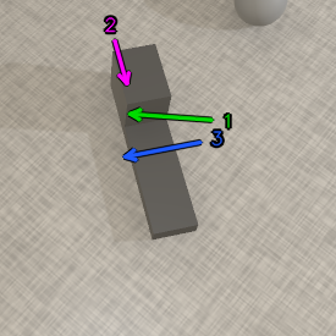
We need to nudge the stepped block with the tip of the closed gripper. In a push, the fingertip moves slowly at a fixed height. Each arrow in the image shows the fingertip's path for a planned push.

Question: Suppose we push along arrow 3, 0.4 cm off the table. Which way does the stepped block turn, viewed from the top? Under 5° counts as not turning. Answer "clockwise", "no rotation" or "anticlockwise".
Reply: clockwise

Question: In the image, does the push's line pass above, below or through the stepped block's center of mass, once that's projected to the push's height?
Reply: Below it

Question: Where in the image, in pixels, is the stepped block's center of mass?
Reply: [146, 119]

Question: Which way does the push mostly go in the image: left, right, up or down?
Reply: left

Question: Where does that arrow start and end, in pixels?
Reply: From [200, 142] to [125, 156]
